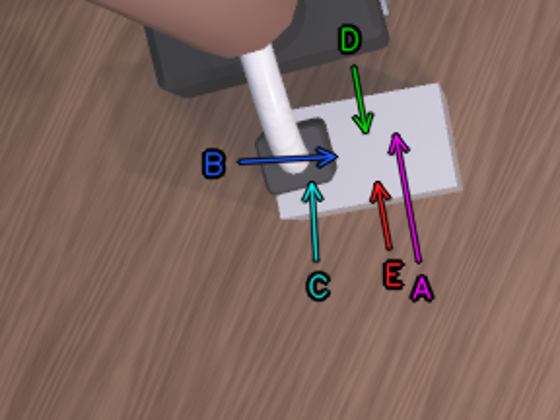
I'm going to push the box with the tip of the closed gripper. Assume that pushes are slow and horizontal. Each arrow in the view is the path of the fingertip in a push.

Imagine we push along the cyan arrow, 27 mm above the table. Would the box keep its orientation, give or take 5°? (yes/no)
no

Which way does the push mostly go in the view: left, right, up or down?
up

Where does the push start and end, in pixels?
From (316, 260) to (311, 184)
